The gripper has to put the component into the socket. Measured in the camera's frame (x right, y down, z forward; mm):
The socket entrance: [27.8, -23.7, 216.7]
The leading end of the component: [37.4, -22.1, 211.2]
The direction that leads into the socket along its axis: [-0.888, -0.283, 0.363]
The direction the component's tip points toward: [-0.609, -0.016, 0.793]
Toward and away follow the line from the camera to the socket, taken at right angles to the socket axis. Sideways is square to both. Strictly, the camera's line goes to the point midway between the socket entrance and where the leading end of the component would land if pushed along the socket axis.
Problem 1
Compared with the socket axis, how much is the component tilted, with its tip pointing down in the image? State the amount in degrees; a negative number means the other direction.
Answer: +14
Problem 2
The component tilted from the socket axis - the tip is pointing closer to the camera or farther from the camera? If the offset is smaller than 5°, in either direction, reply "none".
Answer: farther
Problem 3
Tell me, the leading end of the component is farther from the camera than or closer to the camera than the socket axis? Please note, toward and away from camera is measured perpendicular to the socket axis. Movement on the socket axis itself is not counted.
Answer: closer
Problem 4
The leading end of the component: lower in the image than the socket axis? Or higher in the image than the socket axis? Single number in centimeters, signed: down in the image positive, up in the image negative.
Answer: -0.17
